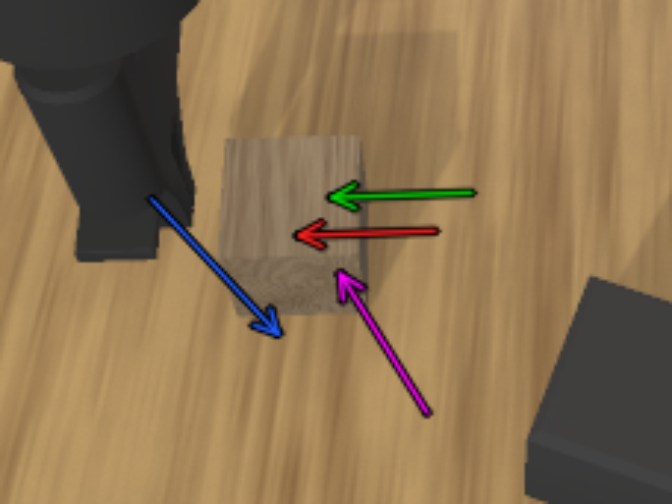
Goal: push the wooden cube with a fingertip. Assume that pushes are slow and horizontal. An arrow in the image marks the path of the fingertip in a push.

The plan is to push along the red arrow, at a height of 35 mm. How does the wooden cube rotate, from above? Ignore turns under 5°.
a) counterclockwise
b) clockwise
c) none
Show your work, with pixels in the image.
The push goes from [435, 231] to [298, 235].
In the image, it goes mostly left.
The center of mass is at [297, 227]. Projected to the push's height, it's at [293, 208].
The push's line passes below the center of mass.
Pushing left, below the center of mass, turns it clockwise.
Answer: b
